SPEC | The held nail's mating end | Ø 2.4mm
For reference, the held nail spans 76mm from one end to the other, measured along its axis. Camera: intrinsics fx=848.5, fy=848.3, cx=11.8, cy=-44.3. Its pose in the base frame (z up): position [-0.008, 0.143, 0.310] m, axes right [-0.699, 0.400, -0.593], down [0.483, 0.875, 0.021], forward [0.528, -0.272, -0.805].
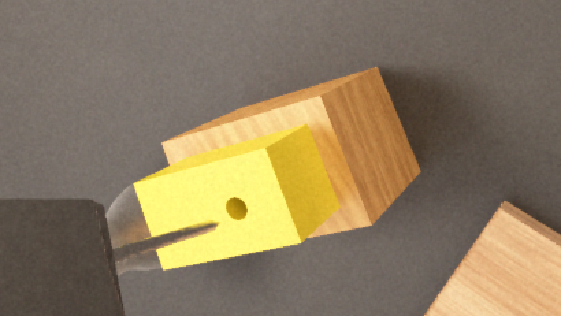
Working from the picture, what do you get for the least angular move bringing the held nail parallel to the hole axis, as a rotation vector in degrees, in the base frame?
[-8, -7, 0]

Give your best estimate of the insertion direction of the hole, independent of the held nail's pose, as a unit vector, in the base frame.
[0.00, 0.00, -1.00]

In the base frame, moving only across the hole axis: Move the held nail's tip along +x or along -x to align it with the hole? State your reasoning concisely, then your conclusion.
Move right ≈ -3.5 mm, along [-0.87, 0.50, 0.00]
Move down in the image ≈ 2.5 mm, along [0.50, 0.87, 0.00]
x: -3.5 × -0.87 + 2.5 × 0.5 = 4.3 mm
Answer: +x

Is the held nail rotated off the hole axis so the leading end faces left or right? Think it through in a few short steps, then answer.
Leading end at [220, 222]
30 mm back along its center line: [129, 250]
If it were straight, that would be at [153, 268]
The difference has a component of 26.4 px left
At about 5.09 px/mm, that's 26.4 / 5.09 = 5.2 mm
Its rear end leans asin(5.2 / 30) = 10° that way, so its leading end points right
Answer: right

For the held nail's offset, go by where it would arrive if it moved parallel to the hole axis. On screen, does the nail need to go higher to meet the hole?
No

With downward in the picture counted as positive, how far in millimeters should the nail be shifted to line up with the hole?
+2.5 mm

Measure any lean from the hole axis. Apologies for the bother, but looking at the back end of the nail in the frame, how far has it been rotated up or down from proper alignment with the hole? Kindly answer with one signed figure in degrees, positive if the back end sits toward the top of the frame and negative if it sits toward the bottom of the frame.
+4°

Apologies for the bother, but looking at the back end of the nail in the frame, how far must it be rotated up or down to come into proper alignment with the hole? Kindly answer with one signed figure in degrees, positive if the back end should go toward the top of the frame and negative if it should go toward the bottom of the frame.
-4°

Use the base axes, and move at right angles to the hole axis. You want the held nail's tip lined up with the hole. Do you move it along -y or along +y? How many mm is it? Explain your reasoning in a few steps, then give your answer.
Move right ≈ -3.5 mm, along [-0.87, 0.50, 0.00]
Move down in the image ≈ 2.5 mm, along [0.50, 0.87, 0.00]
y: -3.5 × 0.5 + 2.5 × 0.87 = 0.4 mm
Answer: +y, 0.4 mm

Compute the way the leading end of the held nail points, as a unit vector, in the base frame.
[-0.12, 0.14, -0.98]
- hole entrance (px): [236, 208]
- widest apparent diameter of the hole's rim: 24 px
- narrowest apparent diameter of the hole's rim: 20 px
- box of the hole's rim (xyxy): [225, 197, 247, 220]
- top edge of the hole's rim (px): [236, 197]
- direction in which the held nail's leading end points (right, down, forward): [0.72, 0.05, 0.69]
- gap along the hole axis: 17.9 mm
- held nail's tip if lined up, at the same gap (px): [204, 230]
